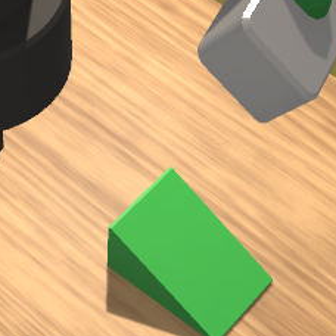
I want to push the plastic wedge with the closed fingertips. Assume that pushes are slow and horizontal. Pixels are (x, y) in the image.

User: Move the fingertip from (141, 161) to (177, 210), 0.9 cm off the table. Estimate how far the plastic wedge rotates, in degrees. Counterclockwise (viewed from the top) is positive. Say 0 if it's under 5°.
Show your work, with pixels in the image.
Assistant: In the image, it goes mostly down.
The center of mass is at (175, 250). Projected to the push's height, it's at (174, 254).
The push's line passes right of the center of mass.
Pushing down, right of the center of mass, turns it clockwise.
Answer: -13
